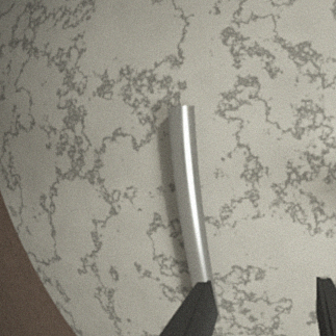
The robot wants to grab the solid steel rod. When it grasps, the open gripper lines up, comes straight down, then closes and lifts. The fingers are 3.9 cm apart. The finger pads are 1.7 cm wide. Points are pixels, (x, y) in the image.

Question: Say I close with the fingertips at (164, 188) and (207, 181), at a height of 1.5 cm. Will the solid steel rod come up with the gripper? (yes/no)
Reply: no
